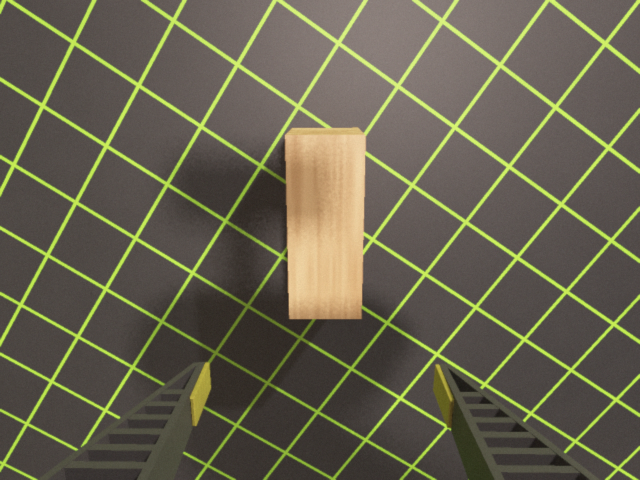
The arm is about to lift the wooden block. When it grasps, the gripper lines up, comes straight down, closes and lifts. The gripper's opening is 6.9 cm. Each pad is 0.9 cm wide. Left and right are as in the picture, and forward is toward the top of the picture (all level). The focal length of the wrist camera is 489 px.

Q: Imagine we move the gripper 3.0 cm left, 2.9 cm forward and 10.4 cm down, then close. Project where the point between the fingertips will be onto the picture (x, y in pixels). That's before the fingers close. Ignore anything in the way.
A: (262, 209)

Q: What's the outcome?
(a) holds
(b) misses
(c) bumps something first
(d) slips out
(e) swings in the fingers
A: c

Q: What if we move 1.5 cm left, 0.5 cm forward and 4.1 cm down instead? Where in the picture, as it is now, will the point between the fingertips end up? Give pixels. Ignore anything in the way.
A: (284, 306)

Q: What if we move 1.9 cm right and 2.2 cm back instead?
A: (382, 436)

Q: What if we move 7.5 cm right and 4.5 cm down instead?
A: (511, 314)

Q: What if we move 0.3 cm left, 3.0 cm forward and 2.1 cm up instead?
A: (311, 317)

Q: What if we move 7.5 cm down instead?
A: (322, 286)

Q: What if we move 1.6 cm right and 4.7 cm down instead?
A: (362, 311)

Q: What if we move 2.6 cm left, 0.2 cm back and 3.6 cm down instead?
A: (253, 328)

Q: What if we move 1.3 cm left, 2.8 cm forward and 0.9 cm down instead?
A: (281, 281)
